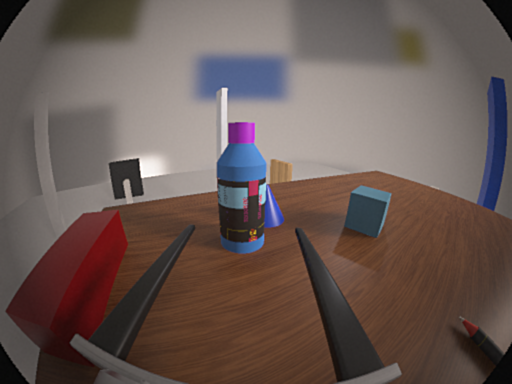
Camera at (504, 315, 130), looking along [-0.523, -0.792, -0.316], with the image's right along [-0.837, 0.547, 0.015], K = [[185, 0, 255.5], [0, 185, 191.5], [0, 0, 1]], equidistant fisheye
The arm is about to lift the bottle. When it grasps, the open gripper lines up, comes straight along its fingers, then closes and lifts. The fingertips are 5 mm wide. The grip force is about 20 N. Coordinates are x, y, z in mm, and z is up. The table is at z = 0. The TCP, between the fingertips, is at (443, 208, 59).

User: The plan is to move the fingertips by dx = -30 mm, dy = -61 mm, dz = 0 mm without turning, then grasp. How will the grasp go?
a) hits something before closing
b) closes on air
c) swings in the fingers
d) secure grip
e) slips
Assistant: d

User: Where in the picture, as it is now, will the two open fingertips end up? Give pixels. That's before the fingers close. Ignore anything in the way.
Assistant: (206, 197) and (275, 199)
